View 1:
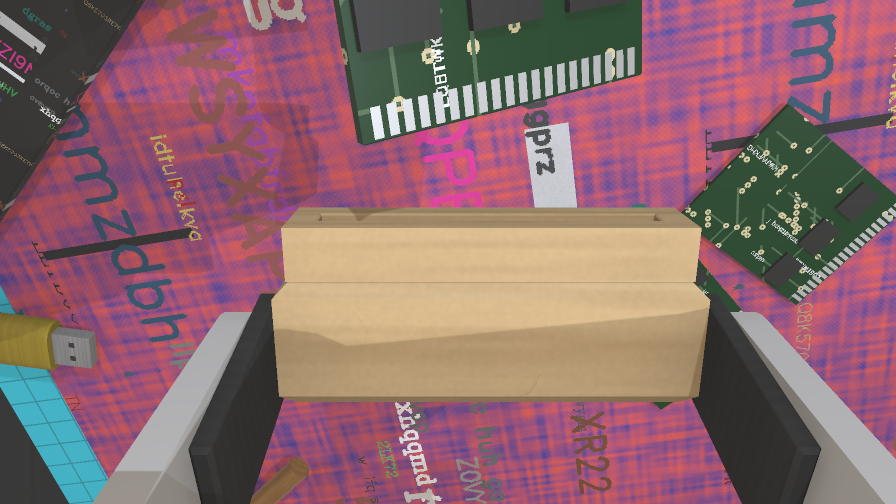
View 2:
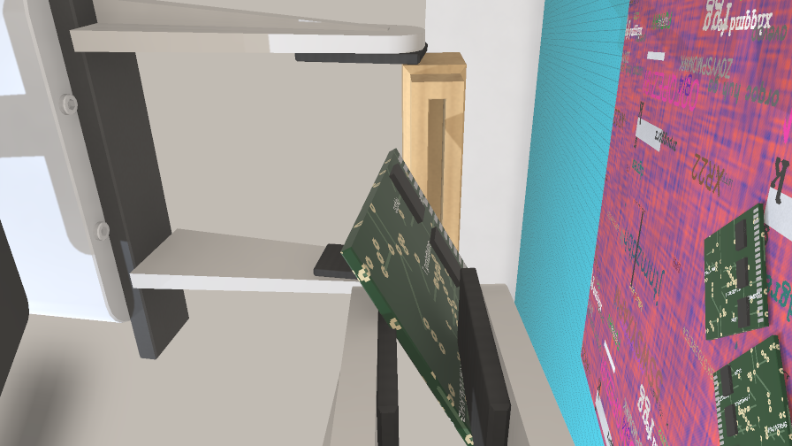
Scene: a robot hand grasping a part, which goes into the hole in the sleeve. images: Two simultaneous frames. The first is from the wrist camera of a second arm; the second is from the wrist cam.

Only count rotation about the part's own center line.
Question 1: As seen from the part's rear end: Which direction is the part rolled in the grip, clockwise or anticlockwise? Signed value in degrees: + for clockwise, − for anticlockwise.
-30
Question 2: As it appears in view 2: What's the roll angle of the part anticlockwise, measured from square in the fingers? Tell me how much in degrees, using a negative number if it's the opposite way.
30
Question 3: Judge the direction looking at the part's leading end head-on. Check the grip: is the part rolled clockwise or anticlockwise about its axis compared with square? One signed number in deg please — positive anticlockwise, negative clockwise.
-30
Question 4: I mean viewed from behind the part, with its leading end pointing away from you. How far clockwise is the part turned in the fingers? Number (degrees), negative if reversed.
-30
